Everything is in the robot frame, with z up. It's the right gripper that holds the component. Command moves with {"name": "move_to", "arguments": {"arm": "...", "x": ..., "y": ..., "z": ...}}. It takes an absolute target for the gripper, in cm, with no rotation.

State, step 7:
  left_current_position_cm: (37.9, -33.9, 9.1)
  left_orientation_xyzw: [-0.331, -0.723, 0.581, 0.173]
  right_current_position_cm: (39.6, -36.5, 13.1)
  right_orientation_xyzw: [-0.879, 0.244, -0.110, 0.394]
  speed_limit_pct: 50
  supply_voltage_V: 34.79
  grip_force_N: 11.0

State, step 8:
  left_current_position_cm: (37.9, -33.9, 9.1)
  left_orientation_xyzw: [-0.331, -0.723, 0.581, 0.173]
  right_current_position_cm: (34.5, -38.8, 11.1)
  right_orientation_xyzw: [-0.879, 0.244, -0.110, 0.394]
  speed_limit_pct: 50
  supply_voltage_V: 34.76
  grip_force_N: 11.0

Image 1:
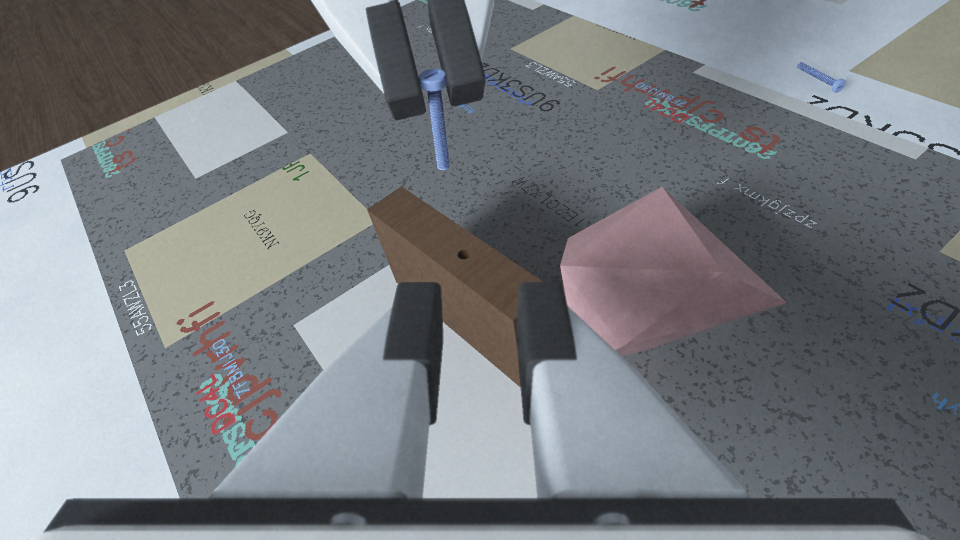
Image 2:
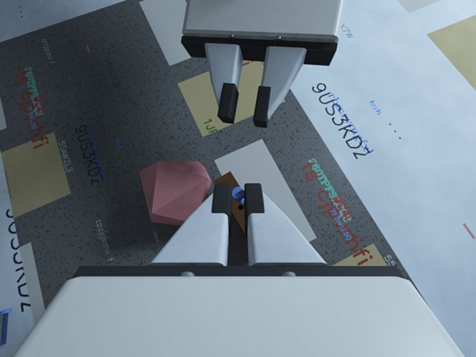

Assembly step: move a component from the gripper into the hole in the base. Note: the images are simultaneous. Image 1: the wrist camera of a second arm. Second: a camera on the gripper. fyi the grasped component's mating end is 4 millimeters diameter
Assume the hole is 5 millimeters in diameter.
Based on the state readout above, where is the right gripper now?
(34.5, -38.8, 11.1)
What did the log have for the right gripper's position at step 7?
(39.6, -36.5, 13.1)
